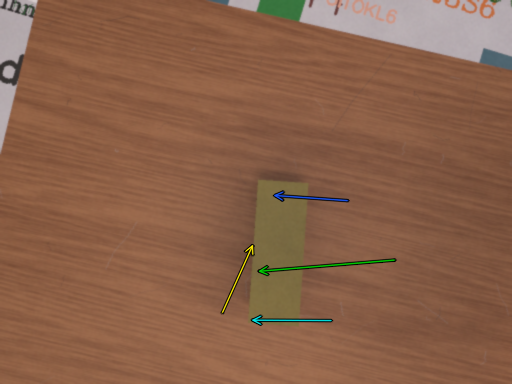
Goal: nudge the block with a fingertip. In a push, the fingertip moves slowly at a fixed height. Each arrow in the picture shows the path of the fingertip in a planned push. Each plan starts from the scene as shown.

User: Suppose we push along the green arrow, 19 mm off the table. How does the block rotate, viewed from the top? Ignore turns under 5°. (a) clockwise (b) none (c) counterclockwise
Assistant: a

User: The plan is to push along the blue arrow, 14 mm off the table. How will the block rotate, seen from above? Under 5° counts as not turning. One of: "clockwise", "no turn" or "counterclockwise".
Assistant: counterclockwise

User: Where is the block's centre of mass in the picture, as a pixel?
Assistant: (277, 249)
